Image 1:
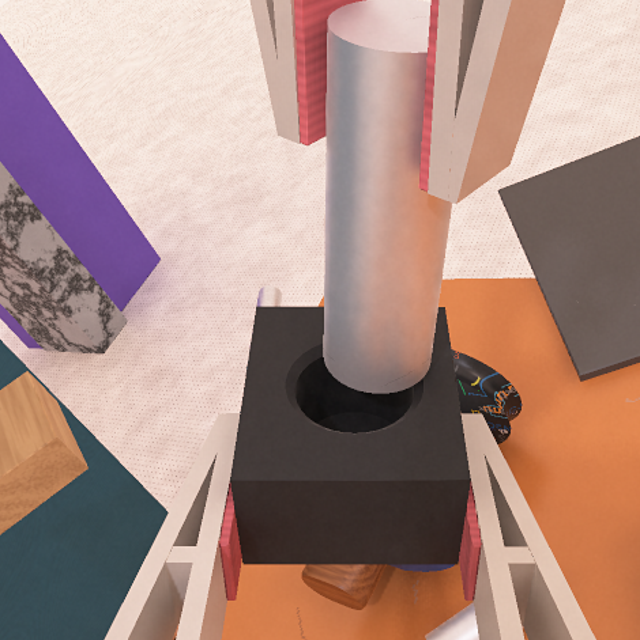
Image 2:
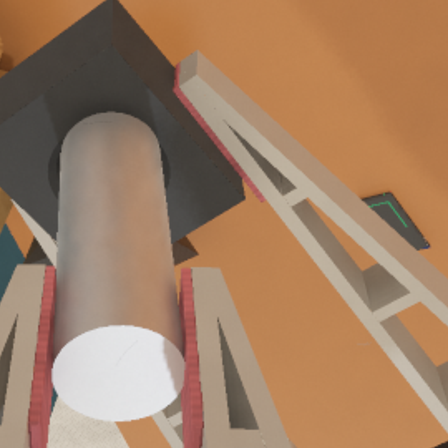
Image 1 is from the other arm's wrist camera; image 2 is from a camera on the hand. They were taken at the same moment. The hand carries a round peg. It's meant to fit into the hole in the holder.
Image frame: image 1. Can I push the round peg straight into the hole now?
Not yet. Shift the round peg 2.8 mm left and 3.2 mm to the near side. Then push it straight in.
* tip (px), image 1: [377, 355]
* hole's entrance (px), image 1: [354, 382]
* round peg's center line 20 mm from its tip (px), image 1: [387, 220]
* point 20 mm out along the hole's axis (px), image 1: [355, 247]
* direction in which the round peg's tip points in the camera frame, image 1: [-0.03, 0.75, 0.66]
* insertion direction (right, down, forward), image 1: [0.00, 0.76, 0.65]
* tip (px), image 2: [110, 155]
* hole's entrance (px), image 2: [108, 174]
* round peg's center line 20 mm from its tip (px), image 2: [114, 246]
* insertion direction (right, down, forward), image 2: [0.01, -0.58, 0.82]
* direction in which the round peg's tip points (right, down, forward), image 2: [-0.03, -0.57, 0.82]
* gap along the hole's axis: 1.8 mm
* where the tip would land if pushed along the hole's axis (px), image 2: [110, 148]
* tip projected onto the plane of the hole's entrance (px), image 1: [376, 365]
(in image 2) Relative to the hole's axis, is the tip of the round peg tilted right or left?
left
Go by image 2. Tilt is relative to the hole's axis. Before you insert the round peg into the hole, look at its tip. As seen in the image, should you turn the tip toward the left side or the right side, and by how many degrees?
The right side, 2.2 degrees
